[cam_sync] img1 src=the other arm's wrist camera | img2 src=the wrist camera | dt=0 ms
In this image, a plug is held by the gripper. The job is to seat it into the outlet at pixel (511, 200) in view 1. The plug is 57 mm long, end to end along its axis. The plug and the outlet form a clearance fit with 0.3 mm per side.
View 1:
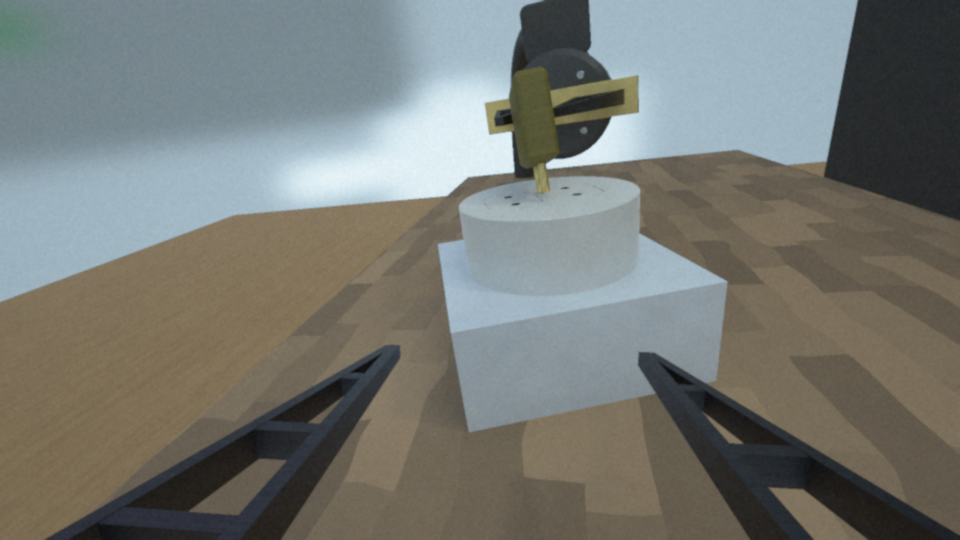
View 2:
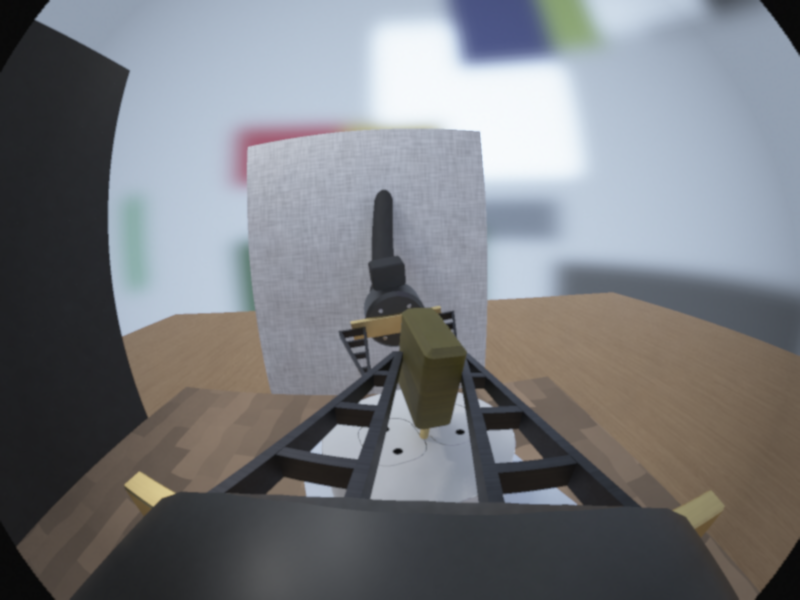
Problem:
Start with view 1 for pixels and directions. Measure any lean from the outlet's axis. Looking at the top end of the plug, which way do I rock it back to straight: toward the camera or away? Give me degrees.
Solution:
Toward the camera, 12°
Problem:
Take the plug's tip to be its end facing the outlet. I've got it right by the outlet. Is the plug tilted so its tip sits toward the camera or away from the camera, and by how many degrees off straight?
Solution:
Tip toward the camera, 12°
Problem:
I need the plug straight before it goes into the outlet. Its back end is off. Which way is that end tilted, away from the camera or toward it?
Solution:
Away from the camera.
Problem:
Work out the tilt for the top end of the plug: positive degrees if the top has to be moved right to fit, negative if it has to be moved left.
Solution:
+5°
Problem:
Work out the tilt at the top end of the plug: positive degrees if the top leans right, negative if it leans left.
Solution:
-5°
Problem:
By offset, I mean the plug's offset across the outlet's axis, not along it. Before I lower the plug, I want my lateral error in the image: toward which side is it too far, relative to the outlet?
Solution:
The right.
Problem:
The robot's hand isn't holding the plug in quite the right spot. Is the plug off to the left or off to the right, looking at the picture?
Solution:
It's off to the right.
